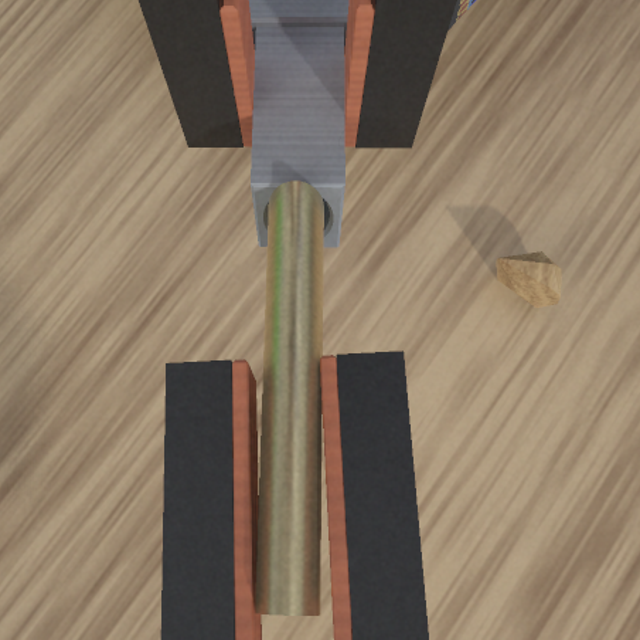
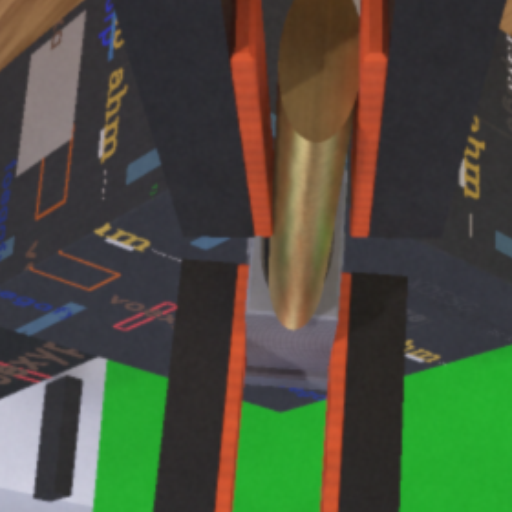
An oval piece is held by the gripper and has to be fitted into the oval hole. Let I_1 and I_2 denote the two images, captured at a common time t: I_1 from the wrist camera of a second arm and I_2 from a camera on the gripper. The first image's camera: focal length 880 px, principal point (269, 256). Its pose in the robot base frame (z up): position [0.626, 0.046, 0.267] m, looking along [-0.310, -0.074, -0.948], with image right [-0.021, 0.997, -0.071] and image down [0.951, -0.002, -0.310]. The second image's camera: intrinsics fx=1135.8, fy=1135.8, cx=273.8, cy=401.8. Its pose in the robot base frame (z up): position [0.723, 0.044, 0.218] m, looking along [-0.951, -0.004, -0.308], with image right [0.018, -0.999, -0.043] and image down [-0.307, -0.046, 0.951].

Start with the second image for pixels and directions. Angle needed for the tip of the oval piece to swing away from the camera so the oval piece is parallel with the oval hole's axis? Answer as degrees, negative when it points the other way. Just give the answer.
0

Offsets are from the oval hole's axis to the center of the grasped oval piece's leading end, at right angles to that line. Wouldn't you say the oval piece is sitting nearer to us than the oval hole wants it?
Yes
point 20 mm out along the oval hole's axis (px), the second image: (303, 173)
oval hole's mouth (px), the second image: (297, 239)
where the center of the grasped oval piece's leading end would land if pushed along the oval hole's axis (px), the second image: (296, 270)

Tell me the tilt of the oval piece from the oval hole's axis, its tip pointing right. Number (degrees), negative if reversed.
0
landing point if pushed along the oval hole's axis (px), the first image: (296, 206)

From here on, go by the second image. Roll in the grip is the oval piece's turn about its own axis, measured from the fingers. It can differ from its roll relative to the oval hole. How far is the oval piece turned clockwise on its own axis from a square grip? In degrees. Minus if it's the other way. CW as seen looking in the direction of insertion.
3
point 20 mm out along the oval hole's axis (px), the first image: (296, 355)
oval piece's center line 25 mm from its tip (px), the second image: (306, 188)

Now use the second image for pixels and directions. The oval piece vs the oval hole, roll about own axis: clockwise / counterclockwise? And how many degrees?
0°
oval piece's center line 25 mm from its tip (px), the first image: (292, 385)
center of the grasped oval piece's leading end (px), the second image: (297, 269)
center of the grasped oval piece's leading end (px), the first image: (296, 208)
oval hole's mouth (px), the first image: (298, 219)
